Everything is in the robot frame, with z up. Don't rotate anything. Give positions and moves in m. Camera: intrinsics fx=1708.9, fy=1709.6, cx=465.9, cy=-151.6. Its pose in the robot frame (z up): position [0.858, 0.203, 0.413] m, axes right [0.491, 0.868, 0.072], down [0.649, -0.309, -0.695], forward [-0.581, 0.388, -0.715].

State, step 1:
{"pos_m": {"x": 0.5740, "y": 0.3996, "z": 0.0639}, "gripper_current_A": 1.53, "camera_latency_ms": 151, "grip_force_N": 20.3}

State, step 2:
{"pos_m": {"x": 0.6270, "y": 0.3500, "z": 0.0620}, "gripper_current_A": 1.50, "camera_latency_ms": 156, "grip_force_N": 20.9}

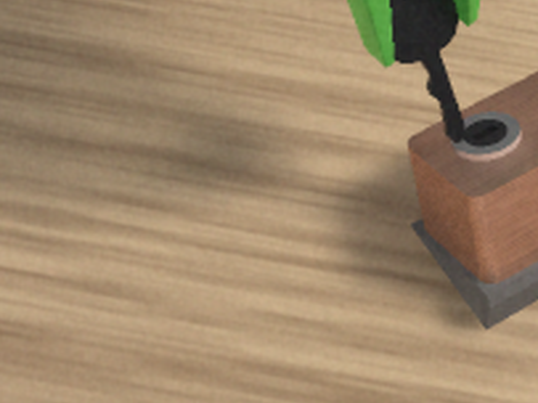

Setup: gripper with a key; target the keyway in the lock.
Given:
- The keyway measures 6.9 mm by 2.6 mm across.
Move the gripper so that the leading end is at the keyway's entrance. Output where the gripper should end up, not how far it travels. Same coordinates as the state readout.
{"x": 0.6260, "y": 0.3591, "z": 0.0590}

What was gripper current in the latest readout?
1.50 A

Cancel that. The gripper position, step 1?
{"x": 0.5740, "y": 0.3996, "z": 0.0639}

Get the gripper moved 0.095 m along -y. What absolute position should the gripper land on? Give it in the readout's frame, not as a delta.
{"x": 0.6270, "y": 0.2550, "z": 0.0620}
